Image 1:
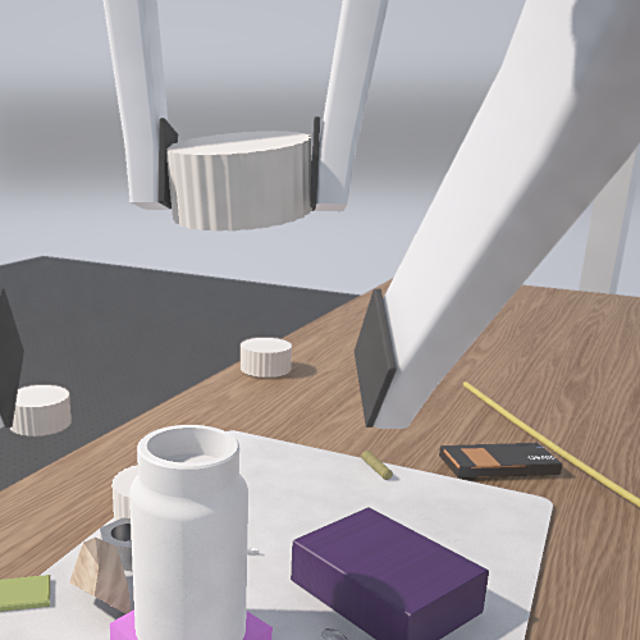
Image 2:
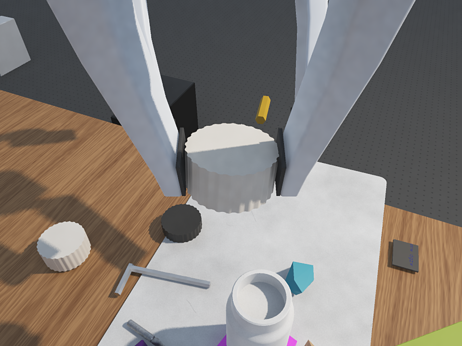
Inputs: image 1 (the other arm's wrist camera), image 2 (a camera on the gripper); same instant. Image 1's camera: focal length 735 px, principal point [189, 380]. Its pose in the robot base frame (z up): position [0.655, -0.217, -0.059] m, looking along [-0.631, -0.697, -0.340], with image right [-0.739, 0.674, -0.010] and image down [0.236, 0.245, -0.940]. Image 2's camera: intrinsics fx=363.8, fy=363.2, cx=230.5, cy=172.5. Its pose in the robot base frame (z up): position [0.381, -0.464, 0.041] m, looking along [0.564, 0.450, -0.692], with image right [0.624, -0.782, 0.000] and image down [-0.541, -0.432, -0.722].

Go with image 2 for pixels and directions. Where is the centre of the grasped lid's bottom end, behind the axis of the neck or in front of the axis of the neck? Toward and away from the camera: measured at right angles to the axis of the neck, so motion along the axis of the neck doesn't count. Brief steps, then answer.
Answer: Image 2: bottom at [229, 183], neck at [261, 295]
Image 1: bottom at [241, 213], neck at [188, 444]
Let g be the gap along the axis, d the offset away from image 2's camera, and s the offset to the right in image 2
s ≈ -21.4 mm
In image 2 it looks 50.9 mm out along the axis: 0.47 g + 0.88 d + 0.08 s = 50.9
In image 1 it looks 73.4 mm out along the axis: 0.91 g - 0.41 d + 0.1 s = 73.4
Solving: g = 88.6 mm, d = 12.5 mm
=> behind
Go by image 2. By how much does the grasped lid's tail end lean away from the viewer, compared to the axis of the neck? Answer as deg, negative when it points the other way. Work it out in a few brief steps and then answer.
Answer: If it were straight, the grasped lid would be seen about 45° from end-on
It's seen about 51° from end-on
Its tail end leans 51 - 45 = 6° away from the viewer, so its bottom points toward the viewer
=> 6
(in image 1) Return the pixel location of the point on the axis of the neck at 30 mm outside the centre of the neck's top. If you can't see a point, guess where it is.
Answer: [187, 370]
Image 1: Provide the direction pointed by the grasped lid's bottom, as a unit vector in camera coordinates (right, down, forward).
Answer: [0.09, 0.90, 0.43]
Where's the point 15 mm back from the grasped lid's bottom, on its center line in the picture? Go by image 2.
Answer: [231, 158]
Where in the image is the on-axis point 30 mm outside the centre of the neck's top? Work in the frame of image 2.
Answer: [264, 270]
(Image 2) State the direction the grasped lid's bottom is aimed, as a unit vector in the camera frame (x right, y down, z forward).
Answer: [-0.06, 0.79, 0.61]
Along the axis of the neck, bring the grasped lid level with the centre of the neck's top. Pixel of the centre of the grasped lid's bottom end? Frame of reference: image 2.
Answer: [230, 275]
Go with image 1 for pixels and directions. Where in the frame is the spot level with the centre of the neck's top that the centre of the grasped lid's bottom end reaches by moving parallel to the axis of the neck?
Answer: [238, 463]
